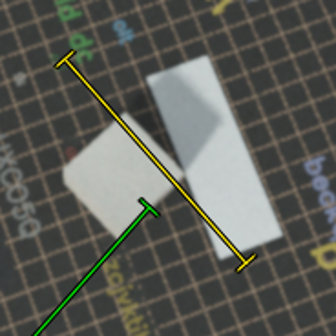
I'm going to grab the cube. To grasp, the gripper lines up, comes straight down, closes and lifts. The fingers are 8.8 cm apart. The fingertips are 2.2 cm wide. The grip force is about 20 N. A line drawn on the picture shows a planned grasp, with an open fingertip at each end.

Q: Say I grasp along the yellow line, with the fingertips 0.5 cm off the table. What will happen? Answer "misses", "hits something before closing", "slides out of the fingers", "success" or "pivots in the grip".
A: success
